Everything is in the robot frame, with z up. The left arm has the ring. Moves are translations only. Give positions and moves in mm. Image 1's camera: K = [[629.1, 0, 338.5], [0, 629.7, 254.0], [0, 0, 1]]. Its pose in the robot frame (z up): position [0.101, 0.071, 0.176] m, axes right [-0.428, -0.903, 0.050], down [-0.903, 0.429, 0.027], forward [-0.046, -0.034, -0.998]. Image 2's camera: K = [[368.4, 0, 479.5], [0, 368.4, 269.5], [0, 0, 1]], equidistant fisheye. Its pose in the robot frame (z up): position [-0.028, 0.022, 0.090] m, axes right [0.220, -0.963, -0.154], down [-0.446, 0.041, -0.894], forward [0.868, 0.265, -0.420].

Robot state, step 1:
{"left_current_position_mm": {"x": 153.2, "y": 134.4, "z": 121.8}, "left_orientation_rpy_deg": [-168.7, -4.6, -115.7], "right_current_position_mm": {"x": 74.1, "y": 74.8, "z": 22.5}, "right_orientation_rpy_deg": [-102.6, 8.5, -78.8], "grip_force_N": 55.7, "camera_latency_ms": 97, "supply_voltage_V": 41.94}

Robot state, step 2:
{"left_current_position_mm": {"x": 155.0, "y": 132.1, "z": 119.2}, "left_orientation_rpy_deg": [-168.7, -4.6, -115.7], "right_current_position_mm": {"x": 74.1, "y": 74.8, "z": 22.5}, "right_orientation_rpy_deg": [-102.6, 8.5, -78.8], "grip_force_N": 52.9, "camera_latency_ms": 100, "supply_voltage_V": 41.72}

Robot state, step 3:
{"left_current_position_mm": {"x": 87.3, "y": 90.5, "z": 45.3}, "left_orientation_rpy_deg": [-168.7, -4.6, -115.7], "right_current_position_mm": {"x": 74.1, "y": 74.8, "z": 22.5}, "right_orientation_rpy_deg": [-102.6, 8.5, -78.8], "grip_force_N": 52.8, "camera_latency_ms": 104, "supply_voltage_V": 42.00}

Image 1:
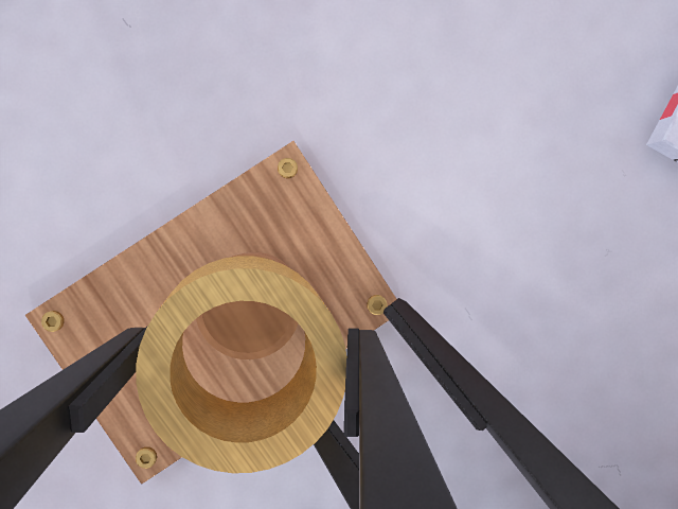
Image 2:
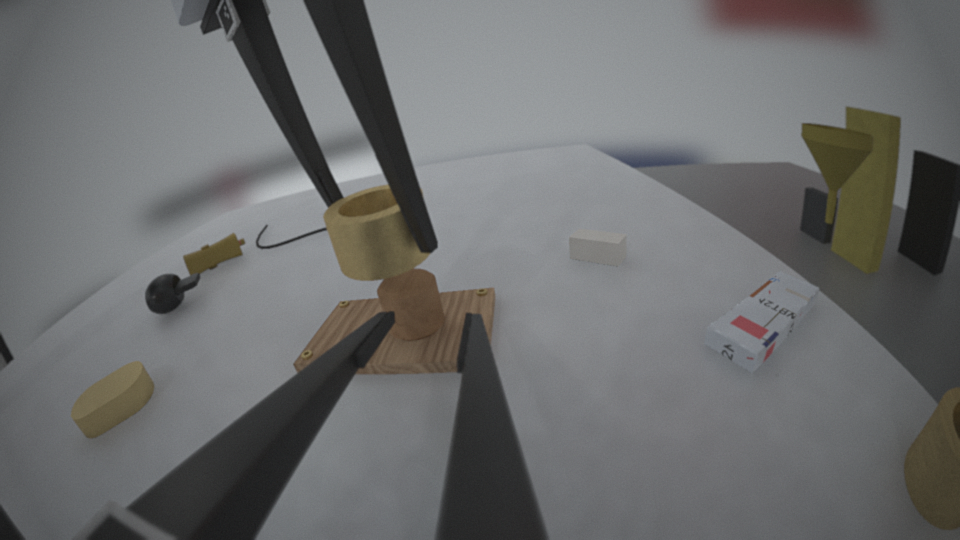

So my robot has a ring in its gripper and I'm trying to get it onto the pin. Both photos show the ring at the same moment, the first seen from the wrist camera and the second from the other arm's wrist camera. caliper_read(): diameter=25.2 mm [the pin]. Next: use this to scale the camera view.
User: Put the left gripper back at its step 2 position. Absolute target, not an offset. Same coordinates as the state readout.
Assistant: {"x": 155.0, "y": 132.1, "z": 119.2}
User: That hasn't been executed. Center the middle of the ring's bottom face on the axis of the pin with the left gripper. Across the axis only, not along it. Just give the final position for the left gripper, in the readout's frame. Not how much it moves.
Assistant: {"x": 93.0, "y": 88.7, "z": 45.3}
